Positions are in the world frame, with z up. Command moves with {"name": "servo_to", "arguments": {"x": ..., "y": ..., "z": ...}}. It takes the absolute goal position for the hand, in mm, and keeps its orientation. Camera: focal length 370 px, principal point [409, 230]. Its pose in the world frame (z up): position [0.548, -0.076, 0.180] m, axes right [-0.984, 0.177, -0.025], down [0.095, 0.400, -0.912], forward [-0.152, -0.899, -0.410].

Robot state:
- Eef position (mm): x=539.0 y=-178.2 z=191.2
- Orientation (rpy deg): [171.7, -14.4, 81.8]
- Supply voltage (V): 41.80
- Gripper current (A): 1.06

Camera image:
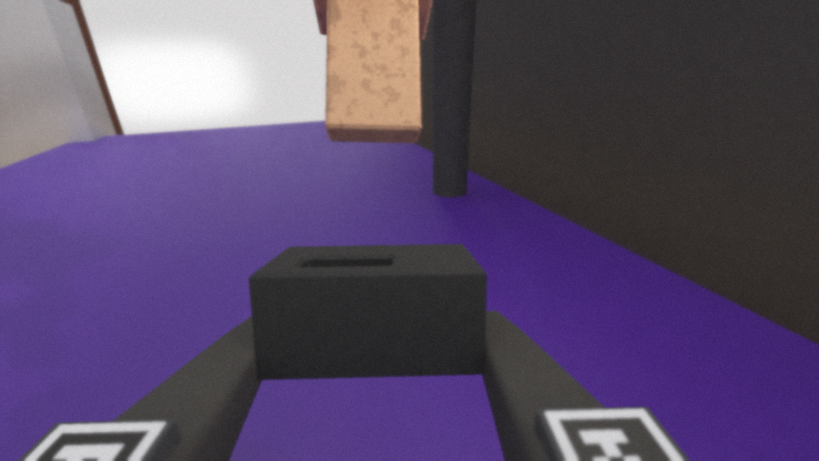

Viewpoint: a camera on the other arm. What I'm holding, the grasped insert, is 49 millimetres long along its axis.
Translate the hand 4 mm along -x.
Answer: {"name": "servo_to", "arguments": {"x": 535.0, "y": -178.2, "z": 191.2}}

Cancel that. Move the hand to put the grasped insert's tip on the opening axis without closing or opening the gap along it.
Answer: {"name": "servo_to", "arguments": {"x": 545.7, "y": -179.3, "z": 191.3}}
